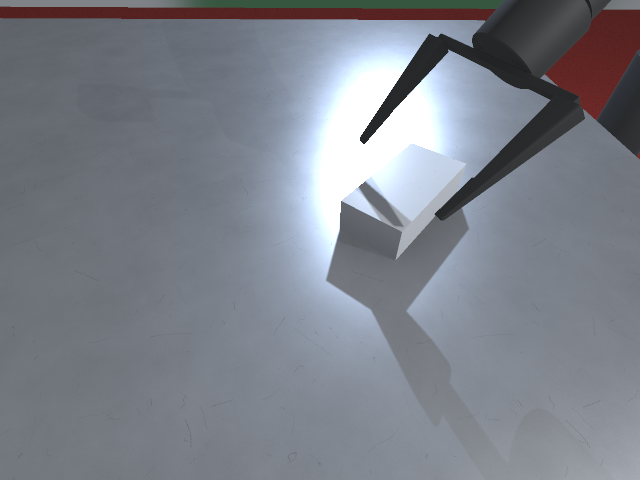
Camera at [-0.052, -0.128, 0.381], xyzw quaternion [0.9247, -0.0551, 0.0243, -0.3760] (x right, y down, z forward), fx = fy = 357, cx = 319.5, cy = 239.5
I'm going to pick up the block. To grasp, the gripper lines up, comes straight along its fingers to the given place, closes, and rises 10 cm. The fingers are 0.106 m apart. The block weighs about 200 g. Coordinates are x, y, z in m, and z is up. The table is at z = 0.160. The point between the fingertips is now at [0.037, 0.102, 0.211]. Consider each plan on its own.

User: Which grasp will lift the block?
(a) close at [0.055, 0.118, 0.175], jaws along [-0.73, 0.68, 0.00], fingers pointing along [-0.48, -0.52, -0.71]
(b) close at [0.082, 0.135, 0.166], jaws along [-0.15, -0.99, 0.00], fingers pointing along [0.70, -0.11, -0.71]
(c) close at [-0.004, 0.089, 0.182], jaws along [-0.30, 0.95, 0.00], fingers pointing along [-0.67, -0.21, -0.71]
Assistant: (a)

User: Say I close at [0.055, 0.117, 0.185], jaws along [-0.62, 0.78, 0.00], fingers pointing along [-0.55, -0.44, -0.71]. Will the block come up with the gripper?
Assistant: Yes

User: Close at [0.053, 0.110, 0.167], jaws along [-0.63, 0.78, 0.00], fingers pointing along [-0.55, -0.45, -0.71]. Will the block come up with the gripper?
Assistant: Yes.
